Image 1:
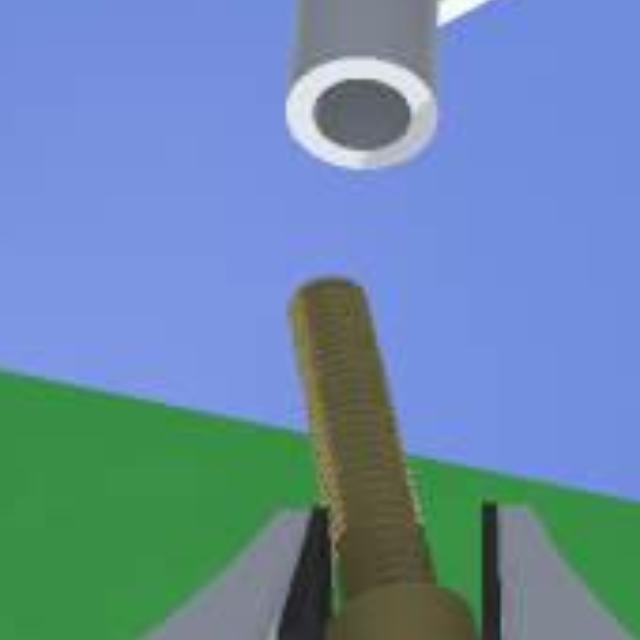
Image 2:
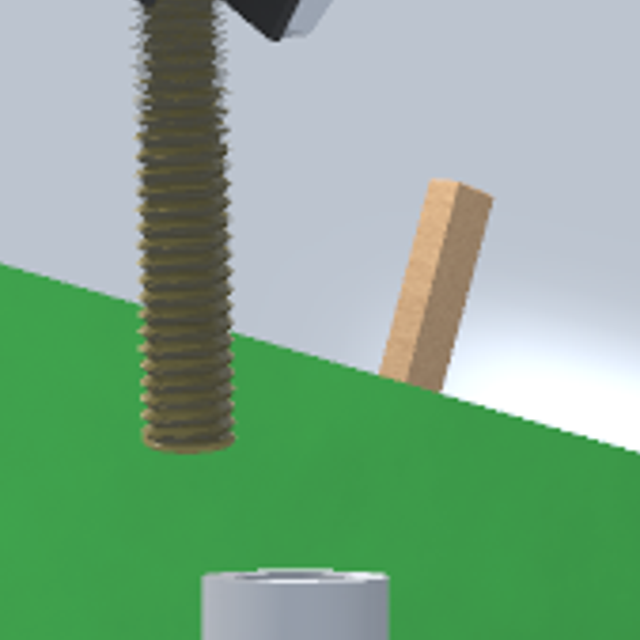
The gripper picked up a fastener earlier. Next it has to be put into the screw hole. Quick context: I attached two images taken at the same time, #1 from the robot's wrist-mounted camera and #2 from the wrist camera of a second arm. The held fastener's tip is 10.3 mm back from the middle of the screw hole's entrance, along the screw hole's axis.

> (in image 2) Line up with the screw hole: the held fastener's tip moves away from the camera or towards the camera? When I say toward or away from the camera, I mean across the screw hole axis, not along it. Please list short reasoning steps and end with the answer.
Image 2: leading end at [189, 443], screw hole at [295, 576]
Image 1: leading end at [328, 306], screw hole at [362, 115]
Let g be the gap along the axis, d the offset away from image 2's camera, and s the offset to the right in image 2
s ≈ -8.4 mm
In image 2 it looks 11.2 mm out along the axis: 1.0 g + 0.07 d = 11.2
In image 1 it looks -2.4 mm across the axis (right is positive): -0.65 d - 0.76 s = -2.4
Solving: g = 10.3 mm, d = 13.5 mm
Final answer: Towards
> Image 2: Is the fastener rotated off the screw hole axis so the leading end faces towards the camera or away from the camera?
Away
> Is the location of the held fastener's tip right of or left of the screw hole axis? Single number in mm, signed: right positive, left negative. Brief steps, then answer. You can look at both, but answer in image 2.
Leading end at [189, 443], screw hole at [295, 576]
Gap along the axis ≈ 10.3 mm
Pushed straight in, it lands at [190, 565]
Its miss has a component of 104.8 px left
Scale that way ≈ 12.42 px/mm
Offset = 104.8 / 12.42 = 8.4 mm
Final answer: -8.4
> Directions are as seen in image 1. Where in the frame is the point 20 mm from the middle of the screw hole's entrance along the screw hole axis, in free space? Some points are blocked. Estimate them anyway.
[354, 273]
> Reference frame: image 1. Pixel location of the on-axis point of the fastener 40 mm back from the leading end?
[395, 620]
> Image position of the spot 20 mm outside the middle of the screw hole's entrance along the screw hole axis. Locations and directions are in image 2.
[294, 313]
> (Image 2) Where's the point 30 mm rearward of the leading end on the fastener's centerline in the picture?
[180, 68]
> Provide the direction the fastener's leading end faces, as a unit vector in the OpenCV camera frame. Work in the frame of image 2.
[-0.02, 0.94, 0.34]
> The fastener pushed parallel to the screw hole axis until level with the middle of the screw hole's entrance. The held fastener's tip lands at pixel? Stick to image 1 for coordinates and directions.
[333, 228]
